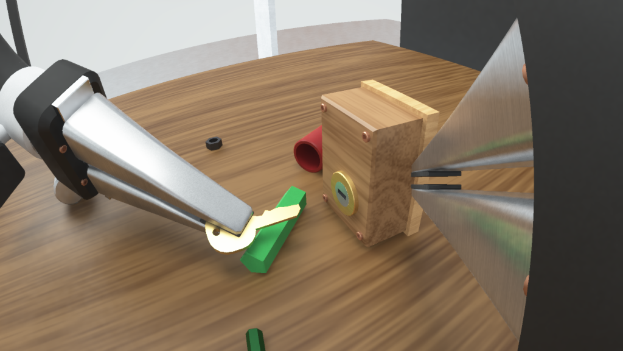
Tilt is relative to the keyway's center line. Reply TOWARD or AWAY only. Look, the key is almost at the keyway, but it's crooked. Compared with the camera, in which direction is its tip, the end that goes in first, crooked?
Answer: TOWARD

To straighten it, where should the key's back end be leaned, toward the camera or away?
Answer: It should be leaned toward the camera.
